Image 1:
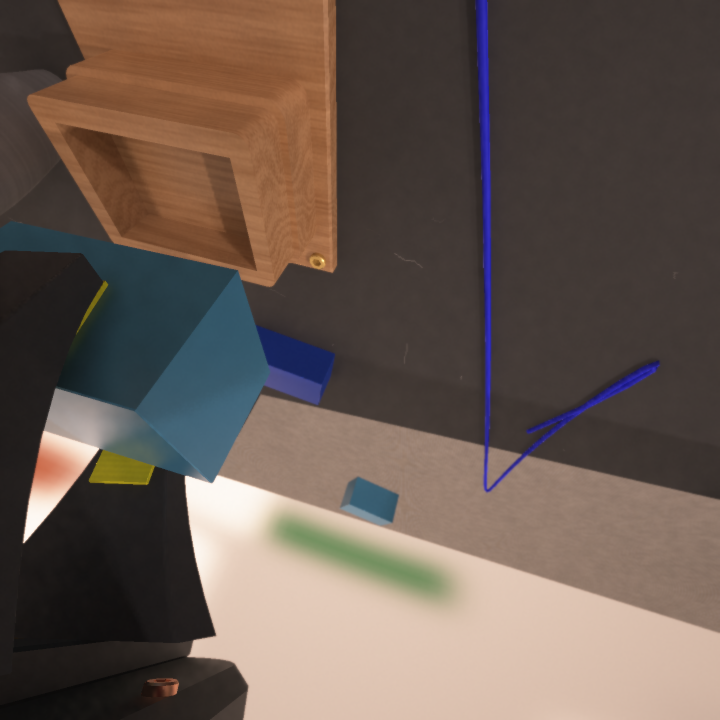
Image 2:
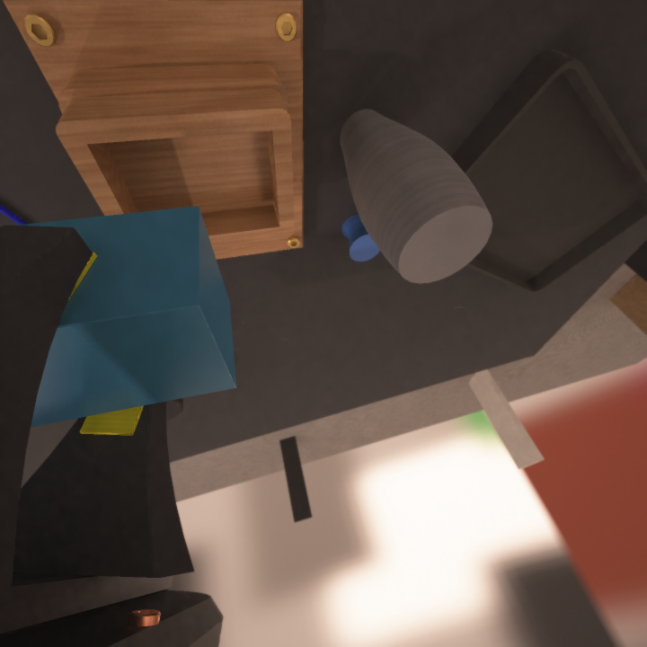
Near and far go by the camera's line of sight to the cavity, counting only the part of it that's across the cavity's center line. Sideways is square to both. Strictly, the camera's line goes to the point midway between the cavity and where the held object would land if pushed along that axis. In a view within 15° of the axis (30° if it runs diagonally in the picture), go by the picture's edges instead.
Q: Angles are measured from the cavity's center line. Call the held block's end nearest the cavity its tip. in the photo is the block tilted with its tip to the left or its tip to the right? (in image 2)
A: right
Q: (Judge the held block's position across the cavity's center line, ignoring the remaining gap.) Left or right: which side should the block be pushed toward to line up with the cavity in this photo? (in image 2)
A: right
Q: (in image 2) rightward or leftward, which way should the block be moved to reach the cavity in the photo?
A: rightward
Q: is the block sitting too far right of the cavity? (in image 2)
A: no
